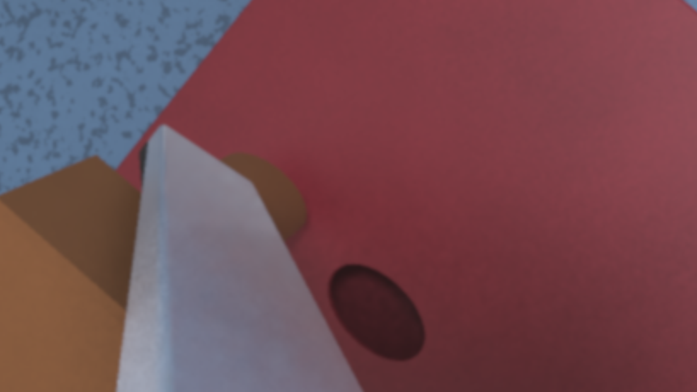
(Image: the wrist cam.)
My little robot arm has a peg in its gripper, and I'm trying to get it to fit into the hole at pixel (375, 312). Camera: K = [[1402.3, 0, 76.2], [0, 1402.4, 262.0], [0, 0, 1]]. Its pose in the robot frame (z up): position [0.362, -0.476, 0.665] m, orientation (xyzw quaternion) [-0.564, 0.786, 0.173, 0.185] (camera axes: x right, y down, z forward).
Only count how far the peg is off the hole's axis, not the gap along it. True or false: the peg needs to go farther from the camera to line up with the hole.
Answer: False

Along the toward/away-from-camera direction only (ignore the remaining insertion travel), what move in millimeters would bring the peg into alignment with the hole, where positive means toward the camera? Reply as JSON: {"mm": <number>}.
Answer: {"mm": 12.6}

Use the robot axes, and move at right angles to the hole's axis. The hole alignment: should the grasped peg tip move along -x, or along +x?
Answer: -x

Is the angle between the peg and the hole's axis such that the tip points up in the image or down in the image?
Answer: up

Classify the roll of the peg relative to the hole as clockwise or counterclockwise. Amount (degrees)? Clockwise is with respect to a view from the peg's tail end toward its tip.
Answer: counterclockwise, 1°

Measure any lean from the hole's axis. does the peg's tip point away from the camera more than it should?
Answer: yes

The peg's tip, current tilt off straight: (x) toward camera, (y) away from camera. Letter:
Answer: y

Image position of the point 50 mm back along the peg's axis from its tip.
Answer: (165, 257)

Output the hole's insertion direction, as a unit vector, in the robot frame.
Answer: [0.00, 0.00, -1.00]

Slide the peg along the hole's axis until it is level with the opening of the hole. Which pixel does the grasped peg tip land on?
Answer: (282, 190)

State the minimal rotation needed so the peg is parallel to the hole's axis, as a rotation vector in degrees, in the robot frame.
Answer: [-2, 11, 0]

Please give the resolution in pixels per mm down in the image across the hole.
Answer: 5.9

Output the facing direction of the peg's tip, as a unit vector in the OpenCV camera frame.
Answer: [0.39, -0.23, 0.89]

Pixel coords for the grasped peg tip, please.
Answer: (264, 191)
